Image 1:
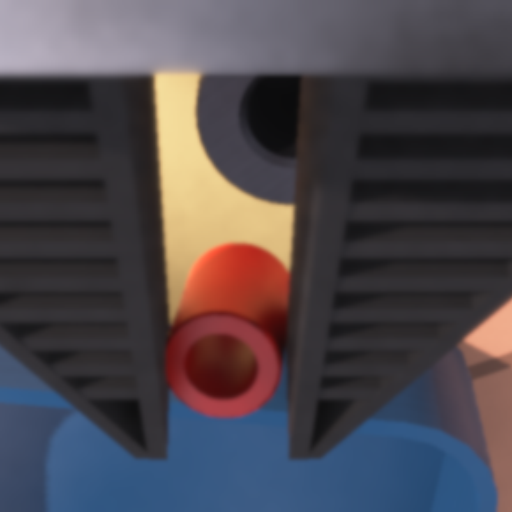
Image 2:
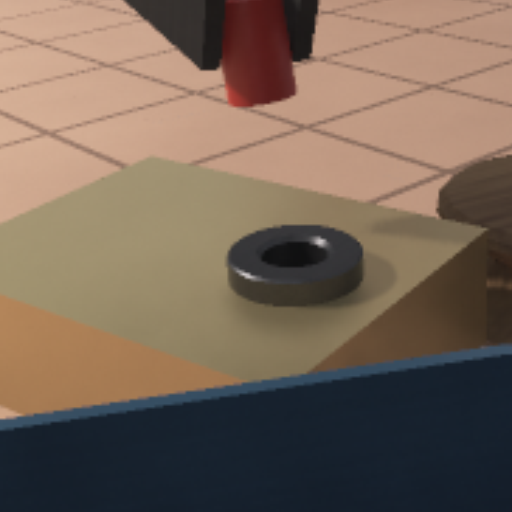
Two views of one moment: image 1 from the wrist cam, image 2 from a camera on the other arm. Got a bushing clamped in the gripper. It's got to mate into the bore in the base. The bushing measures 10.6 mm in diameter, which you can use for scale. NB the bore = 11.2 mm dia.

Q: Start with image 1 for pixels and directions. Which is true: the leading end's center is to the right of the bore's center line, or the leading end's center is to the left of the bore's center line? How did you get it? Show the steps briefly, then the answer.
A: Leading end at [240, 292], bore at [295, 116]
Gap along the axis ≈ 29.3 mm
Pushed straight in, it lands at [245, 167]
Its miss has a component of 48.7 px left
Scale that way ≈ 8.64 px/mm
Offset = 48.7 / 8.64 = 5.6 mm
Answer: Left
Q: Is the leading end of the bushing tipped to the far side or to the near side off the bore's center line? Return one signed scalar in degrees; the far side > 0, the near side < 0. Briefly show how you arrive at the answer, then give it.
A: Leading end at [240, 292]
10 mm back along its center line: [228, 338]
If it were straight, that would be at [237, 347]
The difference has a component of 9.1 px to the near side
At about 9.25 px/mm, that's 9.1 / 9.25 = 1.0 mm
Its rear end leans asin(1.0 / 10) = 6° that way, so its leading end points to the far side
Answer: 6
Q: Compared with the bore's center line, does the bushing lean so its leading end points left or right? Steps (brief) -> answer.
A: Leading end at [240, 292]
10 mm back along its center line: [228, 338]
If it were straight, that would be at [237, 347]
The difference has a component of 9.2 px left
At about 10.93 px/mm, that's 9.2 / 10.93 = 0.8 mm
Its rear end leans asin(0.8 / 10) = 5° that way, so its leading end points right
Answer: Right
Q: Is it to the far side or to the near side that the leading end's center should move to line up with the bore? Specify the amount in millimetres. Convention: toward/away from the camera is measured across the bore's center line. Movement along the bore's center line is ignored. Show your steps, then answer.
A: Image 1: leading end at [240, 292], bore at [295, 116]
Image 2: leading end at [262, 97], bore at [294, 250]
Let g be the gap along the axis, d the offset away from image 1's camera, and s the offset to the right in image 1
s ≈ -5.6 mm
In image 1 it looks 16.6 mm out along the axis: 0.38 g + 0.92 d + 0.05 s = 16.6
In image 2 it looks 23.4 mm out along the axis: 0.91 g - 0.4 d + 0.12 s = 23.4
Solving: g = 29.2 mm, d = 6.3 mm
Answer: Near side, 6.3 mm
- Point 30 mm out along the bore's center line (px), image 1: [299, 238]
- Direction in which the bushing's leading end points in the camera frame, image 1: [0.12, -0.50, 0.86]
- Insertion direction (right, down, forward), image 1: [0.03, -0.59, 0.81]
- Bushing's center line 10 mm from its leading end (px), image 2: [251, 32]
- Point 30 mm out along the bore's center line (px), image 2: [285, 78]
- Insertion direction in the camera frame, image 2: [0.05, 0.94, 0.34]
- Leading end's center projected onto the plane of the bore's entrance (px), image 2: [273, 271]
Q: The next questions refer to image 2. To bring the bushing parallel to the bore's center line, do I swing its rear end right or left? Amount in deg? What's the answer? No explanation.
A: Right, 6 deg
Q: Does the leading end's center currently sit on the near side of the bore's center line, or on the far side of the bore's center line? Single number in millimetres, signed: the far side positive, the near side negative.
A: -7.6
